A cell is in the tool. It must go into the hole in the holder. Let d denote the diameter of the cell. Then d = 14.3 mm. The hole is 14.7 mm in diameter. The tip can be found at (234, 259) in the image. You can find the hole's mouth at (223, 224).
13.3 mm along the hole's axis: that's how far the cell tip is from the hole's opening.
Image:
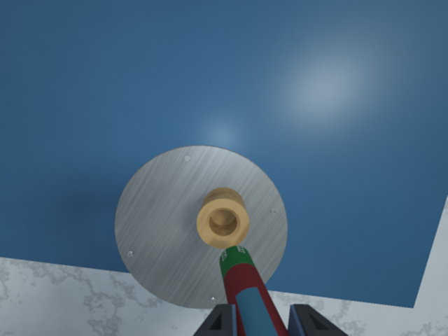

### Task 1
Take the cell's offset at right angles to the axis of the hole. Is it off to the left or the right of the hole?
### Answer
right
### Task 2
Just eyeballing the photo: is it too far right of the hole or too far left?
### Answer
It's too far right.
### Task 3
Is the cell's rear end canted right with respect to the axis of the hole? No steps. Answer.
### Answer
yes
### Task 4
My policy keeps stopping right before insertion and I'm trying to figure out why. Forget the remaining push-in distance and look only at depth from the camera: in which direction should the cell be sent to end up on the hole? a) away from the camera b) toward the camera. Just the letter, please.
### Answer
b
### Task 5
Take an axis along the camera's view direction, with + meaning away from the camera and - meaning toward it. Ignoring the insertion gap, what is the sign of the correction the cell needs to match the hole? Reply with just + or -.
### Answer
-
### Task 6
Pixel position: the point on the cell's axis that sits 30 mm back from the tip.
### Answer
(255, 320)
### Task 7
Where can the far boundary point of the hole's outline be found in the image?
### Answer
(223, 237)
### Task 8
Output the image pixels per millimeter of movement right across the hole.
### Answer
1.9
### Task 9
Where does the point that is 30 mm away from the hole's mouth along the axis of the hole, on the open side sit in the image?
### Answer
(222, 260)
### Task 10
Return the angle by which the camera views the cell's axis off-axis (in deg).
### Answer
35°
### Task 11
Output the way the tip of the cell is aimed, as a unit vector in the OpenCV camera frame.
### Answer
[-0.16, -0.13, 0.98]
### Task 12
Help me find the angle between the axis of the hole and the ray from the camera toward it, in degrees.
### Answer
24°
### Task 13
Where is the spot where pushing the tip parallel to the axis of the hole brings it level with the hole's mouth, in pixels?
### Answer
(233, 244)
